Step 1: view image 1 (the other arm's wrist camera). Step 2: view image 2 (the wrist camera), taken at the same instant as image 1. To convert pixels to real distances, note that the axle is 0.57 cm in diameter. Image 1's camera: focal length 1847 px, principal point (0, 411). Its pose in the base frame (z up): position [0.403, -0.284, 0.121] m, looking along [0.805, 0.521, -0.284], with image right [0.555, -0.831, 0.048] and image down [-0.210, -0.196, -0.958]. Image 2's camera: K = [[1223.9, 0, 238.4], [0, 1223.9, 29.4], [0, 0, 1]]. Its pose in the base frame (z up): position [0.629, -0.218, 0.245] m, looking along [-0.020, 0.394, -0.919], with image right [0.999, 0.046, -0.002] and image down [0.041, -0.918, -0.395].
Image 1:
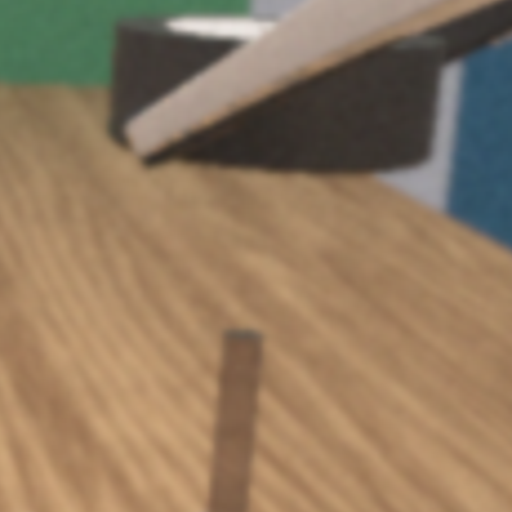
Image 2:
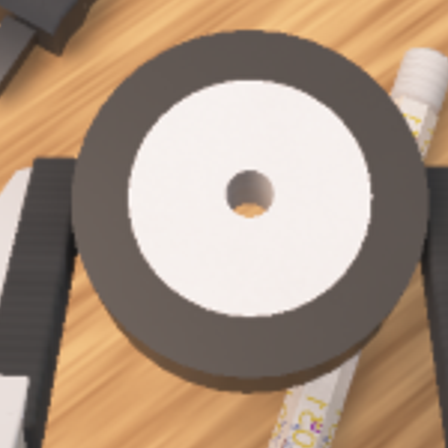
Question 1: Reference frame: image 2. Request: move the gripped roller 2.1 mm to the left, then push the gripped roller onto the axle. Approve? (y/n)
Yes. It's already straight, so go ahead.
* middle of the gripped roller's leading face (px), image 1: (267, 149)
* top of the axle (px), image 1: (243, 333)
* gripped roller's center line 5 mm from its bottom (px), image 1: (271, 111)
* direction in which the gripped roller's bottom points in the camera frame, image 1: [-0.05, 0.96, 0.28]
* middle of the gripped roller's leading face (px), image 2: (249, 225)
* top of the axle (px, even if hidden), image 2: (233, 265)
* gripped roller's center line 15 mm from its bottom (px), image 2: (249, 194)
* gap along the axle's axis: 25.0 mm
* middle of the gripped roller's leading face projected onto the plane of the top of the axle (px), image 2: (248, 266)
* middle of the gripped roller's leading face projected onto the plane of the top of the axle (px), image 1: (251, 331)
